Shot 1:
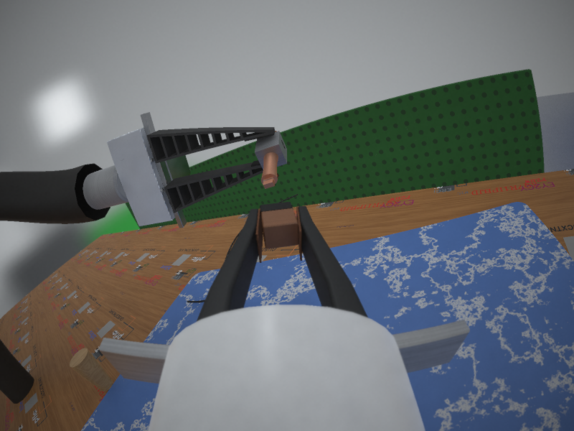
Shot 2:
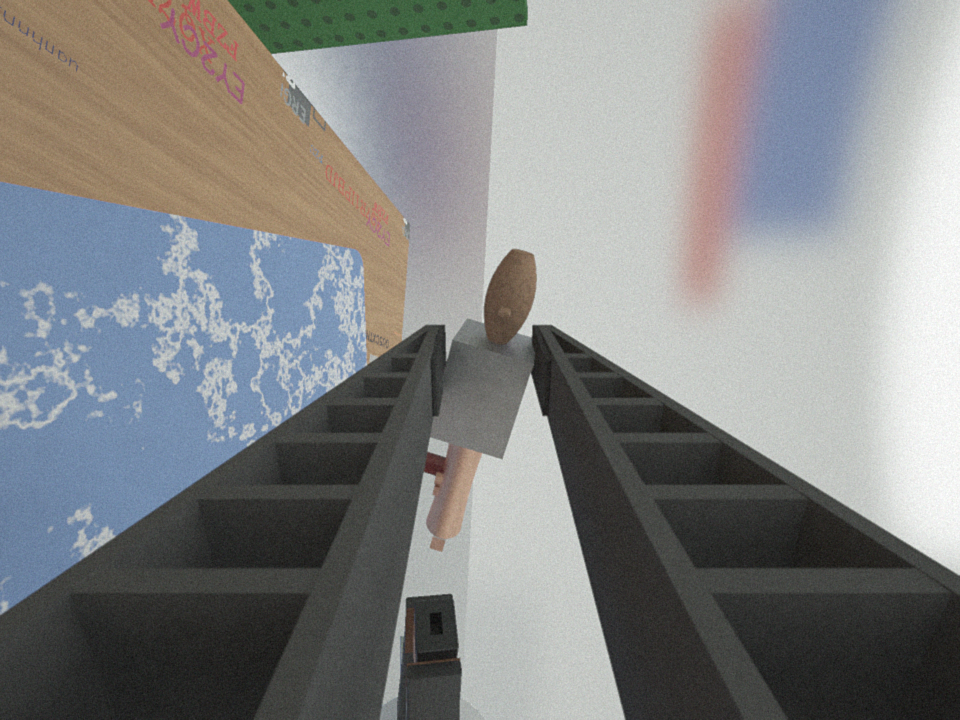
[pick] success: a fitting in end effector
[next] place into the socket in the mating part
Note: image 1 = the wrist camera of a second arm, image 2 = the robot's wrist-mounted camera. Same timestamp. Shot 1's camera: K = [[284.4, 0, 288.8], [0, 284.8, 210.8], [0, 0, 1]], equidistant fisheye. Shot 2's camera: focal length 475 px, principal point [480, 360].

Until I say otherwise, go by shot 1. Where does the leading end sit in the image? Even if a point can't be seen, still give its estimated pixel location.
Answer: [268, 185]

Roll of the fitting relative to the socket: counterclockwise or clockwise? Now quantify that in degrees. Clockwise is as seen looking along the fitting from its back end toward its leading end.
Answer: Clockwise, 19 deg

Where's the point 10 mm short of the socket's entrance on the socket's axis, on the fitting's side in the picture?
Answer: [274, 206]

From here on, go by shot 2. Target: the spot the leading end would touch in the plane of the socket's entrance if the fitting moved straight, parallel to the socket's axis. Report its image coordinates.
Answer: [432, 623]

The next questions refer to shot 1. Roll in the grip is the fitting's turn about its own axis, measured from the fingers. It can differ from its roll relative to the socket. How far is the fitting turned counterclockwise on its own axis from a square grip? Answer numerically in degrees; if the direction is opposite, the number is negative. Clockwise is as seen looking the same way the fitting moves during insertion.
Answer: -8

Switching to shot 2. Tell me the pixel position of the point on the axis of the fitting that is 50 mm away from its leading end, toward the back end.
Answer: [478, 403]

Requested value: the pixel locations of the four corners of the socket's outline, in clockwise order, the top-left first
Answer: [429, 613], [441, 612], [443, 634], [430, 635]

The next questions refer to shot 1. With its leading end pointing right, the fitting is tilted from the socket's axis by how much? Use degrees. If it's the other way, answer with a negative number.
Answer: -10

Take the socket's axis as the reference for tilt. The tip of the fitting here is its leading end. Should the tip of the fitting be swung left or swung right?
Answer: It should be swung right.

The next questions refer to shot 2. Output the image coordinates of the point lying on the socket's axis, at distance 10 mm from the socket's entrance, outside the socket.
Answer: [437, 607]

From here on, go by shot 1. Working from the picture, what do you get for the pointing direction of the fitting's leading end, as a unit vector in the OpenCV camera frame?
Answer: [0.01, 0.65, -0.76]

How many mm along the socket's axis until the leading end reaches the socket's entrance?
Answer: 46.1 mm

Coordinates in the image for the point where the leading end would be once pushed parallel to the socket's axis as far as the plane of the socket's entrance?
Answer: [276, 215]

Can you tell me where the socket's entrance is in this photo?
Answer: [275, 213]

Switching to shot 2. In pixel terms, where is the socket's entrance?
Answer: [436, 623]

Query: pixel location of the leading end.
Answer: [438, 541]

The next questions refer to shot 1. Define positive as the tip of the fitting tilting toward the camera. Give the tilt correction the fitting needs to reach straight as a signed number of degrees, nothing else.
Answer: 10

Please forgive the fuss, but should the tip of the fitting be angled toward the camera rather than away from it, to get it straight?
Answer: Yes

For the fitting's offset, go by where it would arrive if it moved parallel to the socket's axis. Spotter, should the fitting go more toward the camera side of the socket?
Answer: Yes

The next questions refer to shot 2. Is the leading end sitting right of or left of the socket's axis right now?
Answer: Left

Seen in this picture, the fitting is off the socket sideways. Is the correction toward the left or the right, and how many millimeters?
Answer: Toward the right, 1.5 mm

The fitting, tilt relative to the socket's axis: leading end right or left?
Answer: Left
